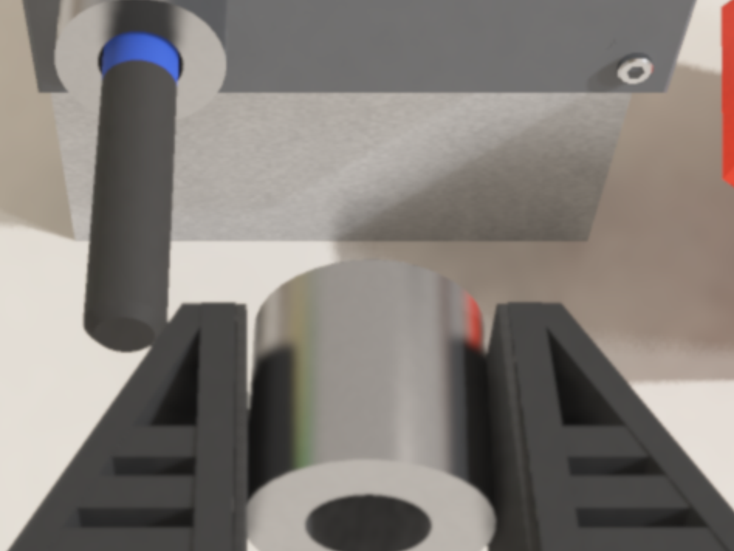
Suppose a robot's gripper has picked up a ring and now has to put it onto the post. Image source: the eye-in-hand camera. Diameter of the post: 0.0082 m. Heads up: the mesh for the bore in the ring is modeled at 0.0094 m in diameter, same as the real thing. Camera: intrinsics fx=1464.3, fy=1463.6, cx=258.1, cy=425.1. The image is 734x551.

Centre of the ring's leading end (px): (368, 331)
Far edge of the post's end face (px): (126, 352)
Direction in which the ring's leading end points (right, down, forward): [0.04, -0.83, 0.55]
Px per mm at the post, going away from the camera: 6.1
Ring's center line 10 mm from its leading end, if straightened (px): (373, 436)
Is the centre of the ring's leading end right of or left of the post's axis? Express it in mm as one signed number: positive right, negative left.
21
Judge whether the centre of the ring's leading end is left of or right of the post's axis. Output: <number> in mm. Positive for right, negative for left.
21
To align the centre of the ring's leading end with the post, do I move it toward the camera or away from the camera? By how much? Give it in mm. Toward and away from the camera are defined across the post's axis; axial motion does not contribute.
Away, 18 mm
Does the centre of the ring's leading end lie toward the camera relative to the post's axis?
Yes
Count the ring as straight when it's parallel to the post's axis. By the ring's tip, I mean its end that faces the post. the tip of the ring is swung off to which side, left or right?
right
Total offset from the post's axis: 28 mm
